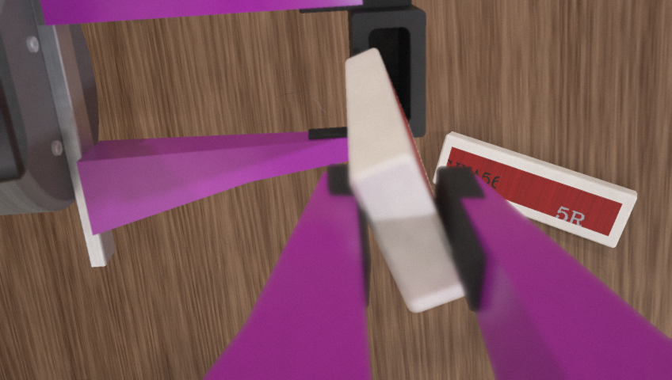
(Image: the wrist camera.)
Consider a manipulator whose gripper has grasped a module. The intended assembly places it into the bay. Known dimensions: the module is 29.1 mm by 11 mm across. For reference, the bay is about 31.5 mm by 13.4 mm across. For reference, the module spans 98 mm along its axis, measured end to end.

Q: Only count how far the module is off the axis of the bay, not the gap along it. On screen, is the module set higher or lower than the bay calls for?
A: lower
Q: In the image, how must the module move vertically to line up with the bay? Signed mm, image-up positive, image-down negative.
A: +4.5 mm
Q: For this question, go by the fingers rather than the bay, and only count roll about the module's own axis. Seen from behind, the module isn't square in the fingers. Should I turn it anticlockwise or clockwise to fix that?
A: clockwise
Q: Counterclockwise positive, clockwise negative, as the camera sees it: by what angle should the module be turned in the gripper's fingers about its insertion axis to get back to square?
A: -24.9°
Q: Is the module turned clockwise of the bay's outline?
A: No.
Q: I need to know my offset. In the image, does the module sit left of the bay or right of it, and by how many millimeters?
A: Left of it, 4.4 mm
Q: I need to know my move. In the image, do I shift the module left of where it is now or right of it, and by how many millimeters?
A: Right of it, 4.4 mm
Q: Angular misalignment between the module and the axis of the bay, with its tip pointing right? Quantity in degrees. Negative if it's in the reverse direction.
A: 1.5
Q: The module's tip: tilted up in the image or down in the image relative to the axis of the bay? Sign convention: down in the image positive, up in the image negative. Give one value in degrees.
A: -1.8
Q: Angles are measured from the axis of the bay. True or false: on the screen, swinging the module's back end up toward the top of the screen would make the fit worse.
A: False
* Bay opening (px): [390, 77]
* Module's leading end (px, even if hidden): [377, 95]
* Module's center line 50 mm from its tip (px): [389, 147]
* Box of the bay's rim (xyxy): [367, 26, 411, 126]
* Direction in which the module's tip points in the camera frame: [0.01, -0.40, 0.92]
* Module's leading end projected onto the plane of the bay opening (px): [376, 91]
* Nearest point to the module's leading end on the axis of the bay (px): [392, 81]
